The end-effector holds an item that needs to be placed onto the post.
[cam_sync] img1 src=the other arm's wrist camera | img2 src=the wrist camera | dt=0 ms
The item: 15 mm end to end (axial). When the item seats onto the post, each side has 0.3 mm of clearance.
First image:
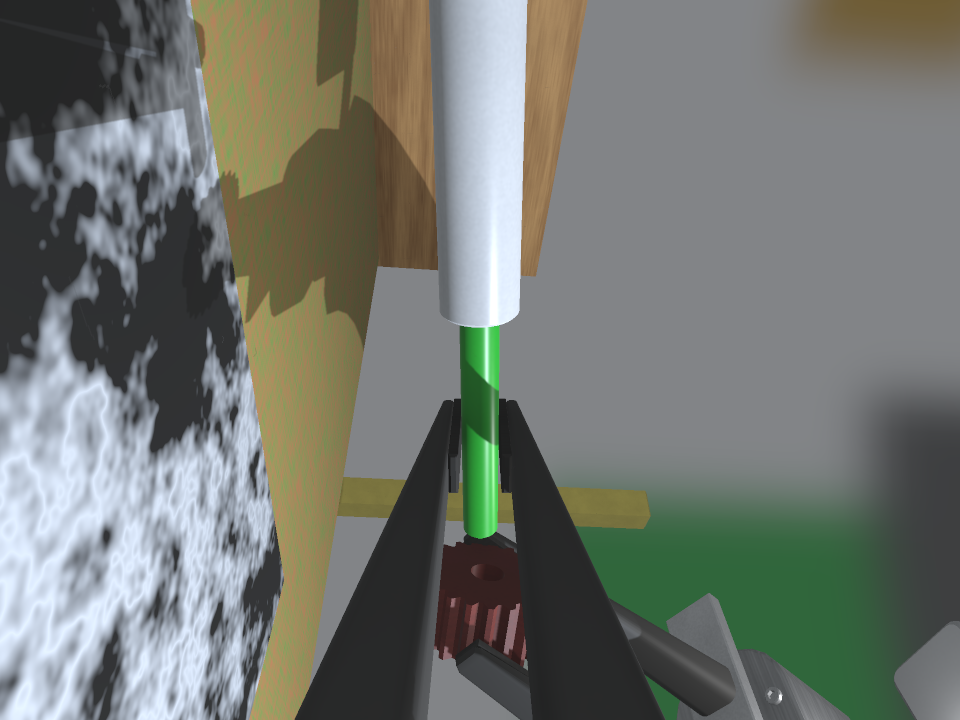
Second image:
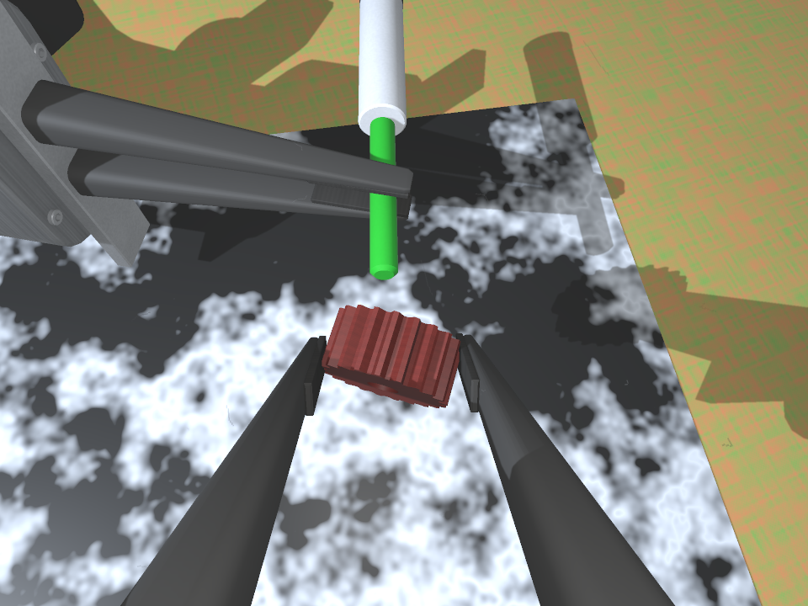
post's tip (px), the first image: [480, 530]
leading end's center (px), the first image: [487, 572]
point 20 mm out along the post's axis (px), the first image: [480, 596]
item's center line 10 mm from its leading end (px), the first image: [481, 611]
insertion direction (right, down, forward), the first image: [0.00, -0.89, -0.46]
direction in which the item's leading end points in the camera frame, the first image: [0.14, -0.98, -0.17]
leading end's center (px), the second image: [400, 330]
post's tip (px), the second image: [384, 275]
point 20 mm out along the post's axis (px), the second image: [384, 347]
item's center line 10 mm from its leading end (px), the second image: [388, 369]
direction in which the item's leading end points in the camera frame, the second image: [0.28, -0.92, 0.29]
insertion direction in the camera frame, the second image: [-0.02, -0.90, 0.43]
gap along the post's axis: 16.3 mm
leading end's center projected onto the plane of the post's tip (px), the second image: [398, 272]
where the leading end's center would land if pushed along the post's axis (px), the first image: [487, 518]

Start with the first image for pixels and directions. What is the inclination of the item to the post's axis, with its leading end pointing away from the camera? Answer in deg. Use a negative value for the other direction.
18

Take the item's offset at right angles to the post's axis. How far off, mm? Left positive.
-1.6 mm

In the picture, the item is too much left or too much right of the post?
Too much right

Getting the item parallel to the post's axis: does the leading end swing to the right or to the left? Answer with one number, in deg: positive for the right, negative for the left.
-8

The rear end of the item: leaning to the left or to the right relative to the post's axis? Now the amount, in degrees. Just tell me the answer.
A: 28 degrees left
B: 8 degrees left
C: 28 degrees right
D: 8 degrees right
B

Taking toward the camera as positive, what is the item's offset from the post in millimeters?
-3.8 mm

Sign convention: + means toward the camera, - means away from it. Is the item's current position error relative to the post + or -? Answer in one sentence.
The error is -.

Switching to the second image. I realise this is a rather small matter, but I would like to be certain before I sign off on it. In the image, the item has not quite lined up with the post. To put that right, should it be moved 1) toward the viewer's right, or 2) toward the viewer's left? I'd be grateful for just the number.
2

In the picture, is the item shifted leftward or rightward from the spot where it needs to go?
It's shifted rightward.
